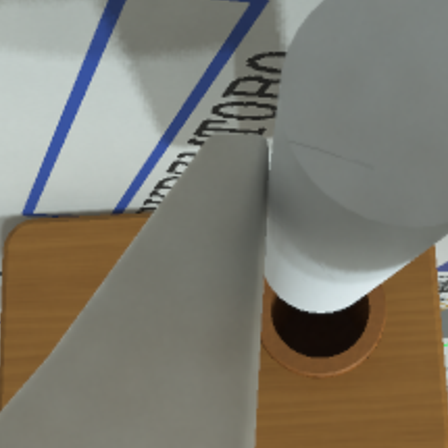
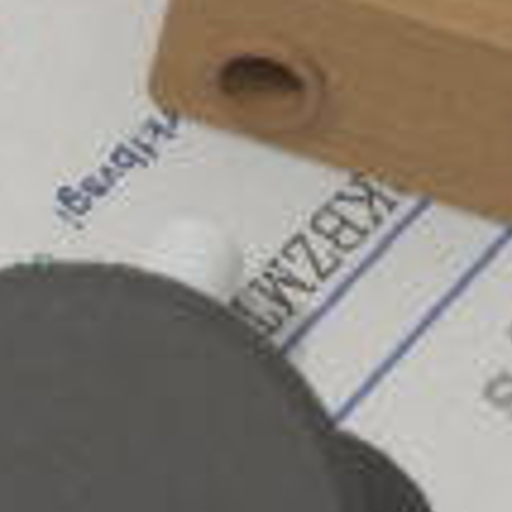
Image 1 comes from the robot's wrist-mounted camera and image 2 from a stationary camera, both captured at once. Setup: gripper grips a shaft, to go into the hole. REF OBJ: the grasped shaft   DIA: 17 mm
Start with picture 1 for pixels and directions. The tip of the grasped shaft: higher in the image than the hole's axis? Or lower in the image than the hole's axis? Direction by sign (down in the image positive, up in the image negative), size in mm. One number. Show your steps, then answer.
Tip at (320, 251), hole at (320, 308)
Gap along the axis ≈ 42.3 mm
Pushed straight in, it lands at (320, 308)
Its miss has a component of 0.0 px up in the image
Scale that way ≈ 5.65 px/mm
Offset = 0.0 / 5.65 = 0.0 mm
So: 0.0

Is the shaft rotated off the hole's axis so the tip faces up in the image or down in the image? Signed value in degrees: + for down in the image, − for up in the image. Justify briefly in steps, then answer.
Tip at (320, 251)
50 mm back along its center line: (354, 194)
If it were straight, that would be at (320, 133)
The difference has a component of 59.5 px down in the image
At about 9.65 px/mm, that's 59.5 / 9.65 = 6.2 mm
Its back end leans asin(6.2 / 50) = 7° that way, so its tip points up in the image
So: -7

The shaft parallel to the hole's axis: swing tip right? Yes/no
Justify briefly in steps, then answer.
Tip at (320, 251)
50 mm back along its center line: (354, 194)
If it were straight, that would be at (320, 133)
The difference has a component of 33.9 px right
At about 10.19 px/mm, that's 33.9 / 10.19 = 3.3 mm
Its back end leans asin(3.3 / 50) = 4° that way, so its tip points left
So: yes

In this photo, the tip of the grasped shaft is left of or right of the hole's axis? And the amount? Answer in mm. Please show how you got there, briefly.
Tip at (320, 251), hole at (320, 308)
Gap along the axis ≈ 42.3 mm
Pushed straight in, it lands at (320, 308)
Its miss has a component of 0.5 px right
Scale that way ≈ 5.72 px/mm
Offset = 0.5 / 5.72 = 0.1 mm
So: right, 0.1 mm

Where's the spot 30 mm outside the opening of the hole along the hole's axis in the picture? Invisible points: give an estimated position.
(320, 271)

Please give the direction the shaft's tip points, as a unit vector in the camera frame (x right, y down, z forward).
[-0.09, 0.20, 0.98]

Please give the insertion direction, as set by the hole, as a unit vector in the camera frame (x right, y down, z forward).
[-0.02, 0.32, 0.95]

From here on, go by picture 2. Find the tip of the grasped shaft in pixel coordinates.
(199, 254)

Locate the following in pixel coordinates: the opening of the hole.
(261, 87)

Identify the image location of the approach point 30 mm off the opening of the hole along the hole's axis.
(218, 204)

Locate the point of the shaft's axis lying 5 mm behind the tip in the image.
(190, 272)

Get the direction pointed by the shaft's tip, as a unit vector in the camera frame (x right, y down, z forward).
[0.44, -0.61, 0.66]

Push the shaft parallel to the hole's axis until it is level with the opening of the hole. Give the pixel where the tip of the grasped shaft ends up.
(261, 87)

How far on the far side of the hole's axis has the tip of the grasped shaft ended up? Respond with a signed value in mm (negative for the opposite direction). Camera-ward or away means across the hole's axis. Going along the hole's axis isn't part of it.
0.0
